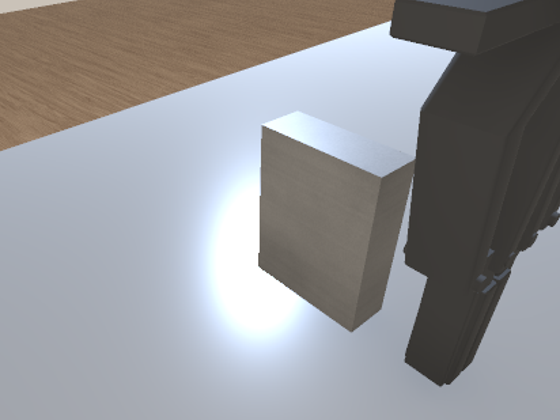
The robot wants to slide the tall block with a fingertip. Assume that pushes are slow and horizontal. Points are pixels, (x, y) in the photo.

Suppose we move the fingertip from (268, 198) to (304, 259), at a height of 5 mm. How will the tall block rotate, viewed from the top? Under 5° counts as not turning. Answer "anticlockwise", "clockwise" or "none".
anticlockwise
